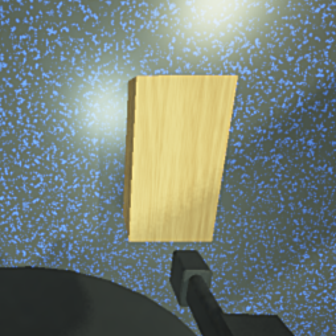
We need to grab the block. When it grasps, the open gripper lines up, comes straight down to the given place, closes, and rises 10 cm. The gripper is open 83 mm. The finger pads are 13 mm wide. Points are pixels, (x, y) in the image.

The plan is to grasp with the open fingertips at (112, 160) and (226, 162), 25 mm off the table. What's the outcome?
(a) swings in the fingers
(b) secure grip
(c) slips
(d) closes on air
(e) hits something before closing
b
